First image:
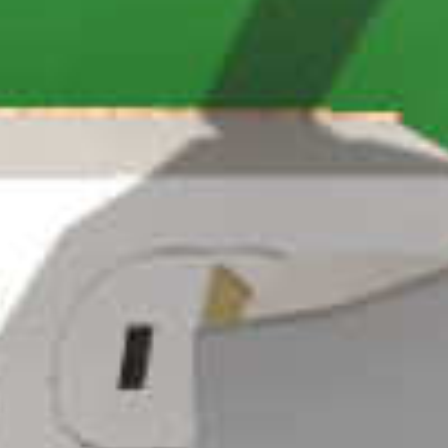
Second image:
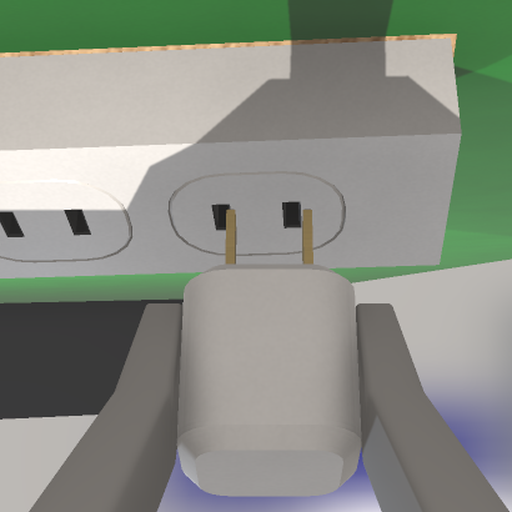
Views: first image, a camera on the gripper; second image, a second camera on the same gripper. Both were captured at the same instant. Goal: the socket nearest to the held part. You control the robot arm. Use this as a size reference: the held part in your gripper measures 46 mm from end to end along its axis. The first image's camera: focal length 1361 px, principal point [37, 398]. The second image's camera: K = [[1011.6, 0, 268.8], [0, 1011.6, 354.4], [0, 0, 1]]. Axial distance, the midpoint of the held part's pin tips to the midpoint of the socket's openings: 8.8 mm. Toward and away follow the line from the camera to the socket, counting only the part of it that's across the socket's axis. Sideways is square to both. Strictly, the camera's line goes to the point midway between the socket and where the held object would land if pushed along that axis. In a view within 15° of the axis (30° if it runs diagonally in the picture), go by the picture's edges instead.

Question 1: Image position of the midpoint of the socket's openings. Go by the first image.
[187, 354]

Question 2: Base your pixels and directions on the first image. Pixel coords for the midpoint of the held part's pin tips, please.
[264, 293]

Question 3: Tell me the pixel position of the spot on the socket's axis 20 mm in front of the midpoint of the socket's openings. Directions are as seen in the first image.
[269, 443]

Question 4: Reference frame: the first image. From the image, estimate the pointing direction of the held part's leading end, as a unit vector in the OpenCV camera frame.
[-0.33, -0.48, 0.82]

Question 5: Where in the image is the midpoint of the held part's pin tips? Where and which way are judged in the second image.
[269, 218]

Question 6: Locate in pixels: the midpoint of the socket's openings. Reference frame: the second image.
[257, 216]

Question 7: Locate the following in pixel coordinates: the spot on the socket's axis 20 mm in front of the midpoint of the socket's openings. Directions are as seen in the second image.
[256, 311]

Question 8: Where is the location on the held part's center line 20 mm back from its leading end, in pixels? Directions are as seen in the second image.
[269, 322]

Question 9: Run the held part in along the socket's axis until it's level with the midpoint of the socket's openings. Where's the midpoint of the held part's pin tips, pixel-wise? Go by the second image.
[269, 176]

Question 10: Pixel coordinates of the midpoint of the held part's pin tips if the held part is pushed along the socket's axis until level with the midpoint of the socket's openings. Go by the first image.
[227, 259]

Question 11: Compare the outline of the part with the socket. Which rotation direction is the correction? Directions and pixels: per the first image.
Counterclockwise

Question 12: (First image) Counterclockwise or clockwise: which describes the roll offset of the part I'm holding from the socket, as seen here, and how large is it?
Clockwise, 3°.
